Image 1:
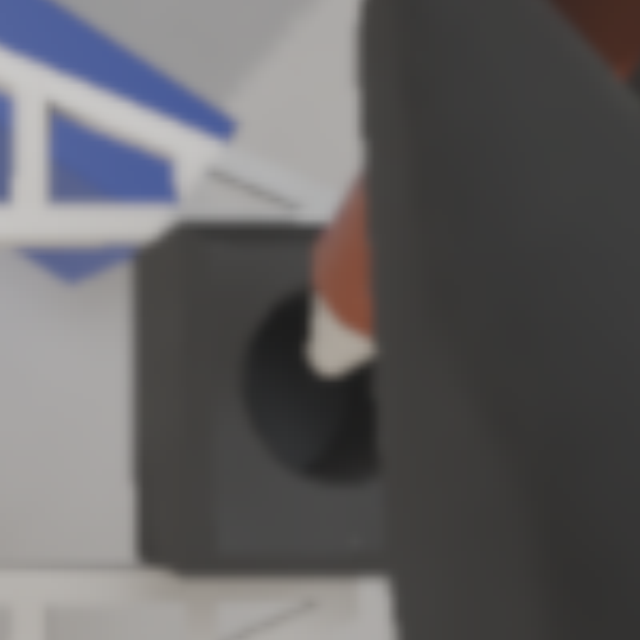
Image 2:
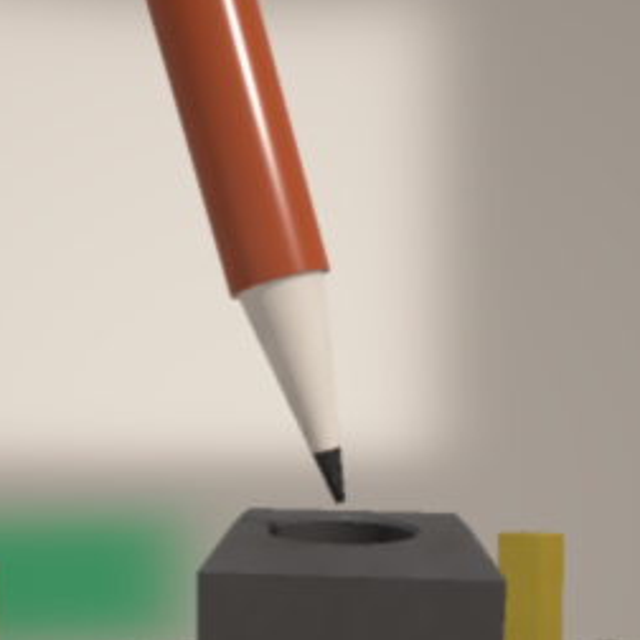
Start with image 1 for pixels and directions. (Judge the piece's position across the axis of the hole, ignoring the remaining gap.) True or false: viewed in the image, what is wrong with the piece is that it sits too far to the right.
False

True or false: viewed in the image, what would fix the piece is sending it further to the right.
True

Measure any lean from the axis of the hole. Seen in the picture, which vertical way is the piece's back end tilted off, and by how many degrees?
Up, 16.7°

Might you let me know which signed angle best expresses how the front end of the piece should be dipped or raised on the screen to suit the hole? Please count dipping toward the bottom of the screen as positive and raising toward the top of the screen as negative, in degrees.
-16.7°
